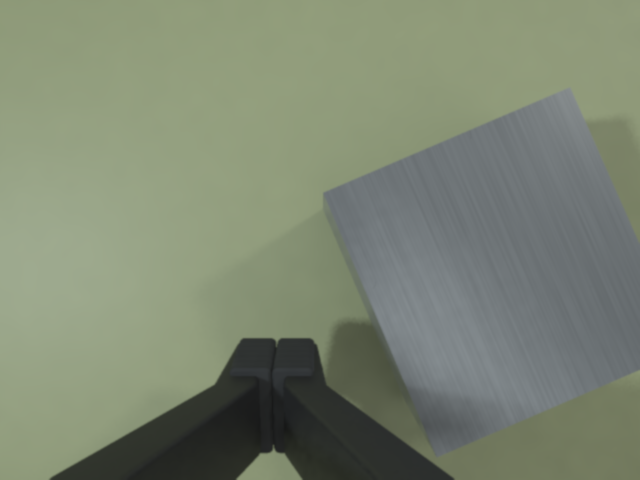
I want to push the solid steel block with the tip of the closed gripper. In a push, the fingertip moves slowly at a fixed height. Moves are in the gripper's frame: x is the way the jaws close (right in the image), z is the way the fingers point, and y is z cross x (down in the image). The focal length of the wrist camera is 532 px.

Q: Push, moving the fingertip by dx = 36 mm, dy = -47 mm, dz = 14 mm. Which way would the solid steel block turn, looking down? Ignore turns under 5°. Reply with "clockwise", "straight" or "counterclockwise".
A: clockwise
